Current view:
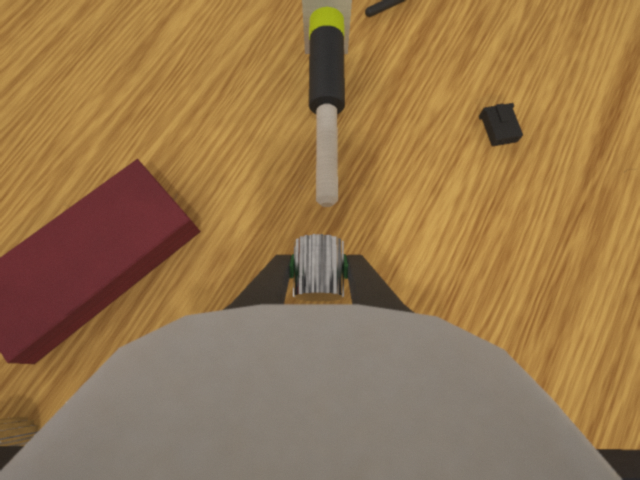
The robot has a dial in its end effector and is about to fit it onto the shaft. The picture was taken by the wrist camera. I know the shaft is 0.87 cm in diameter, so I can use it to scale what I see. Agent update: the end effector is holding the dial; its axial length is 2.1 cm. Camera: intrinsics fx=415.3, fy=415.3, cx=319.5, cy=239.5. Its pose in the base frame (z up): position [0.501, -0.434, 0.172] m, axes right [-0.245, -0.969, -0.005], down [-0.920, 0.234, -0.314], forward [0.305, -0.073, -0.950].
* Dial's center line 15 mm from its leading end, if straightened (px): (318, 281)
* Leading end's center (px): (318, 242)
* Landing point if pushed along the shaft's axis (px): (319, 202)
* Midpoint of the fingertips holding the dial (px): (319, 259)

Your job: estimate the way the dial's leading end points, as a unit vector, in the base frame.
[0.97, -0.25, 0.00]

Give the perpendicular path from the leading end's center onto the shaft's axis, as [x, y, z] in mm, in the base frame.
[-0.8, -3.0, -2.1]
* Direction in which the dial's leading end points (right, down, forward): [0.00, -0.95, 0.31]

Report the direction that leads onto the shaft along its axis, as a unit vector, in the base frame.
[0.97, -0.25, 0.00]
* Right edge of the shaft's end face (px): (332, 204)

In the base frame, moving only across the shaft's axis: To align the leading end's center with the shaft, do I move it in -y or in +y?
-y
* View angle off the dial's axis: 72.0°
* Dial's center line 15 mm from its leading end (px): (318, 281)

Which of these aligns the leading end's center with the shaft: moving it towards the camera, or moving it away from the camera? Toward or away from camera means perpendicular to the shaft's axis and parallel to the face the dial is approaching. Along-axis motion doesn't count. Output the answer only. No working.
Away

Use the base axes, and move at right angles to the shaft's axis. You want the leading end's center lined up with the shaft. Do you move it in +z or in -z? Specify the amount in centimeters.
0.21 cm -z
